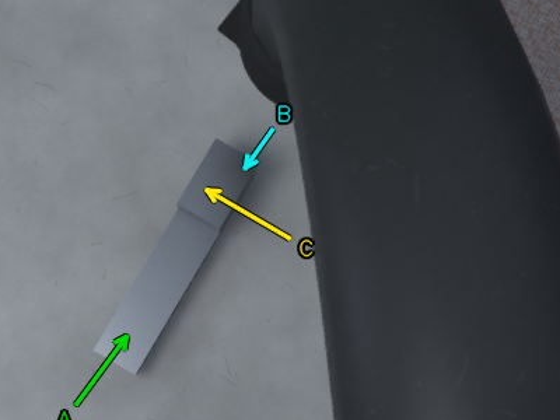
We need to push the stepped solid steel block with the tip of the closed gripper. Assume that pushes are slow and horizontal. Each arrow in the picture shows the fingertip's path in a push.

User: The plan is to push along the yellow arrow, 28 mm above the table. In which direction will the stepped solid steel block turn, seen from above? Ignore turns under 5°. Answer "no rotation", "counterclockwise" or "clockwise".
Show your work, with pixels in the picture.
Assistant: The push goes from (289, 238) to (207, 190).
In the picture, it goes mostly left.
The center of mass is at (188, 238).
The push's line passes above the center of mass.
Pushing left, above the center of mass, turns it counterclockwise.
Answer: counterclockwise
